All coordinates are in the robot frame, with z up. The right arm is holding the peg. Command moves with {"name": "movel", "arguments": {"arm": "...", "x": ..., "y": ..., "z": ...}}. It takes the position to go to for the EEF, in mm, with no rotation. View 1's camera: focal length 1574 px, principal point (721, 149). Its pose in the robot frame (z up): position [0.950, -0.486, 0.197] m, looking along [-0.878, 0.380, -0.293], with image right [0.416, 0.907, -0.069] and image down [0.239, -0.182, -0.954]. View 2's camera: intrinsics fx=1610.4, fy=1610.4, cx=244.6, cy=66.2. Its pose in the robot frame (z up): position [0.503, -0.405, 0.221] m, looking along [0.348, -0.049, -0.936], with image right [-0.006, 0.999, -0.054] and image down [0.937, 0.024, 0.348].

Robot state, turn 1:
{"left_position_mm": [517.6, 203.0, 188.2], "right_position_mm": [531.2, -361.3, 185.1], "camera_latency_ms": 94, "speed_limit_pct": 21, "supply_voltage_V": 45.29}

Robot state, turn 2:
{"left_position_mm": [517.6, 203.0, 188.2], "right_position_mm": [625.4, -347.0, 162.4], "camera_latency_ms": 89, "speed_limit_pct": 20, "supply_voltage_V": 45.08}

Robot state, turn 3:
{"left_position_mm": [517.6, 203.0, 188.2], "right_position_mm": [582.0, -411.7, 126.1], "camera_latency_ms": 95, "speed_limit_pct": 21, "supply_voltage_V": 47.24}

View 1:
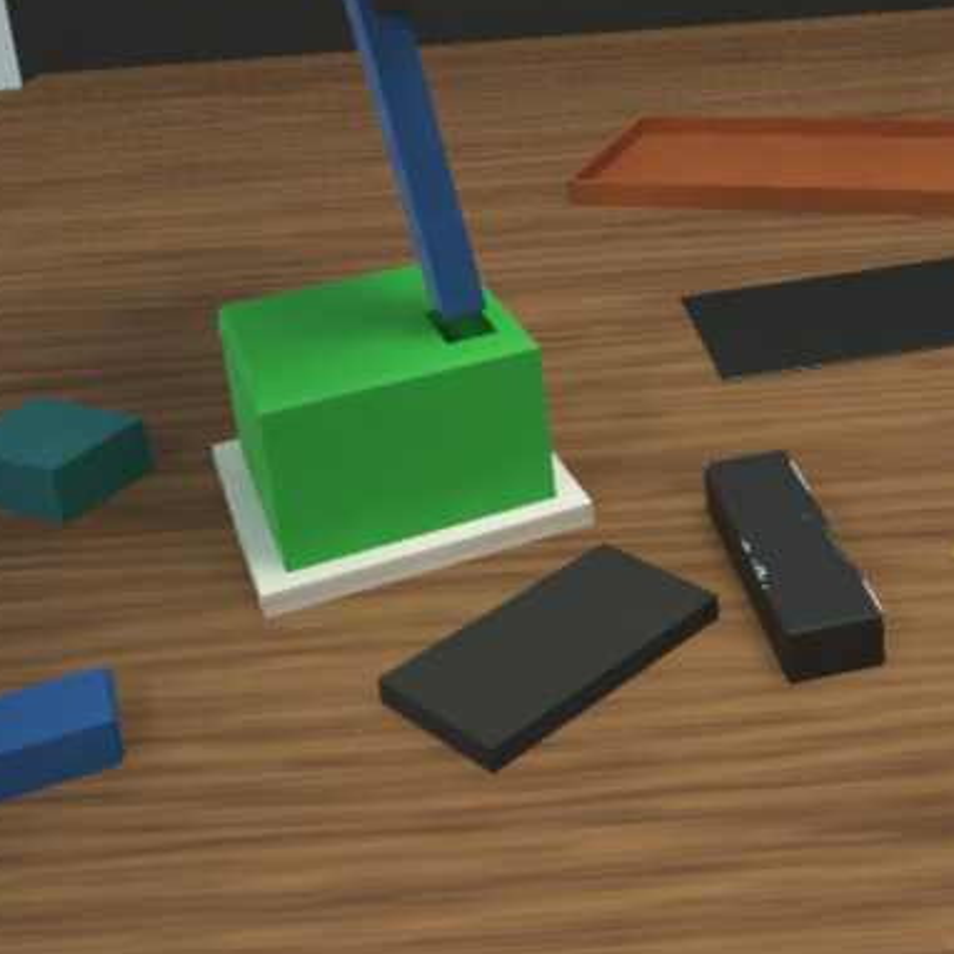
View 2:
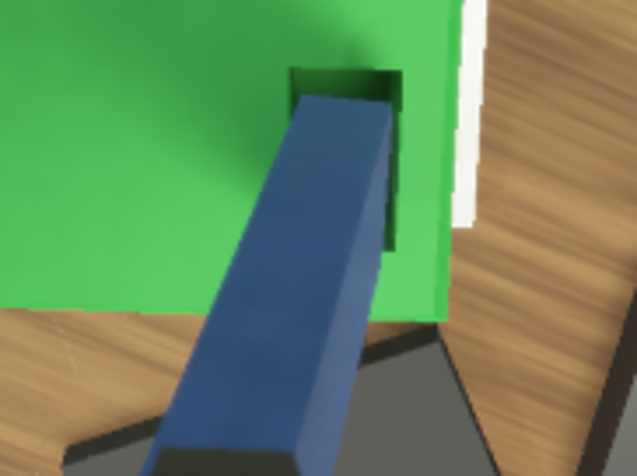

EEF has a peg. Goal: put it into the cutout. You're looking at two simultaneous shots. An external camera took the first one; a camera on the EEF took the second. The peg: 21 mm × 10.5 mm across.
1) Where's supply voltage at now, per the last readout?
47.24 V

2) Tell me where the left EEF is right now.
[517.6, 203.0, 188.2]

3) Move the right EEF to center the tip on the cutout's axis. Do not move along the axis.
{"name": "movel", "arguments": {"arm": "right", "x": 582.1, "y": -411.7, "z": 126.1}}

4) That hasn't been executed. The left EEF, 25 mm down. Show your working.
Now at [517.6, 203.0, 188.2]
Move by [0.0, 0.0, -25.0]
x: 517.6 + 0.0 = 517.6
y: 203.0 + 0.0 = 203.0
z: 188.2 - 25.0 = 163.2
Answer: {"name": "movel", "arguments": {"arm": "left", "x": 517.6, "y": 203.0, "z": 163.2}}
